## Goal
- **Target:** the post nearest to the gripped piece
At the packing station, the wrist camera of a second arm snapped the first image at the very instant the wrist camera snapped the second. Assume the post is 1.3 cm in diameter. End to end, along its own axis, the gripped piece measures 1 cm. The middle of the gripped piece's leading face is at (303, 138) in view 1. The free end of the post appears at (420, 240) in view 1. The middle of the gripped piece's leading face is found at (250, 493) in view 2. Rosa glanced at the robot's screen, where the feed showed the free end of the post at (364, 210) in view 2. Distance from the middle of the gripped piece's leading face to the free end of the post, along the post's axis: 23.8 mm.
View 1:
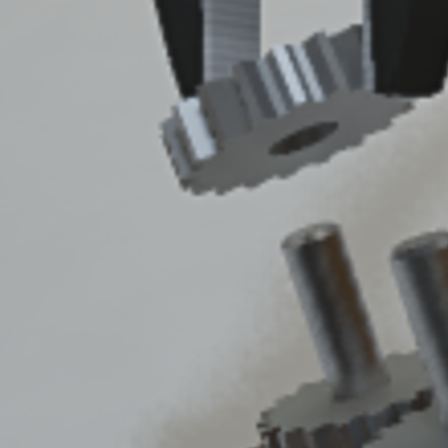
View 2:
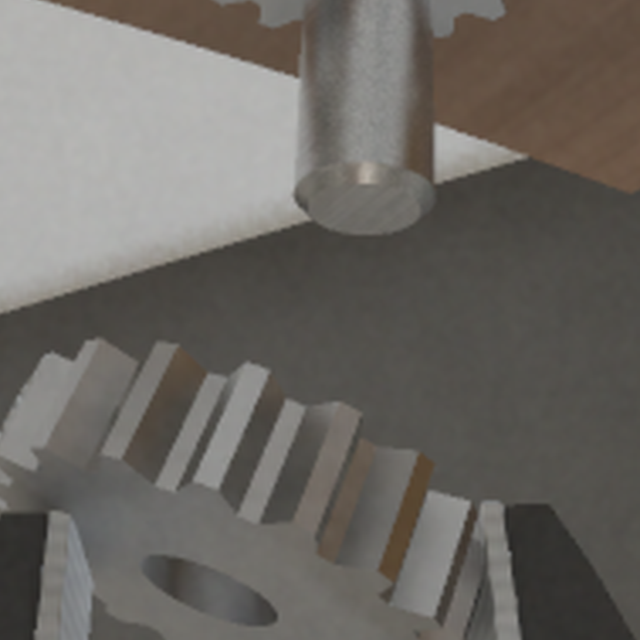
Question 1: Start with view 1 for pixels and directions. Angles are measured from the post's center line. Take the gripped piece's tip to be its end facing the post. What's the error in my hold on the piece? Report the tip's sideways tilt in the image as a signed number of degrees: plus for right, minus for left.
5°
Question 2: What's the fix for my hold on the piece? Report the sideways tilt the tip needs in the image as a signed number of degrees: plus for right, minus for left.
-5°
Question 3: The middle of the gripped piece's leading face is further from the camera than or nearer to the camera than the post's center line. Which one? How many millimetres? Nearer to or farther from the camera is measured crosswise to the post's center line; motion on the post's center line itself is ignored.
nearer, 2.2 mm
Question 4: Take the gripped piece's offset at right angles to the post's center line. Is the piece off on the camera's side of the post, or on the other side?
the camera's side
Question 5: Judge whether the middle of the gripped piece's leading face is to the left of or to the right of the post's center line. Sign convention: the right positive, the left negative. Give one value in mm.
-14.1
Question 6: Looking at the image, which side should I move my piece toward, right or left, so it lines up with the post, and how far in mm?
Right, 14.1 mm
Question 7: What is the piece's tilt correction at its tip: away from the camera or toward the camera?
The tip needs 21° away from the camera.
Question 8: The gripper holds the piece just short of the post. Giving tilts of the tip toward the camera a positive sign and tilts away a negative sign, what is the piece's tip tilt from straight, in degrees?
+21°
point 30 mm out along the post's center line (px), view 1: (369, 78)
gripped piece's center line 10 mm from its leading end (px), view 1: (282, 87)
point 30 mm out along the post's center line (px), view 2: (355, 543)
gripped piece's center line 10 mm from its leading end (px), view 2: (209, 588)
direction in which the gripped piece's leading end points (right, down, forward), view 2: [0.35, -0.77, 0.53]
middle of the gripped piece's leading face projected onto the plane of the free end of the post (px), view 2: (264, 256)
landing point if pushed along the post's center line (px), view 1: (345, 267)
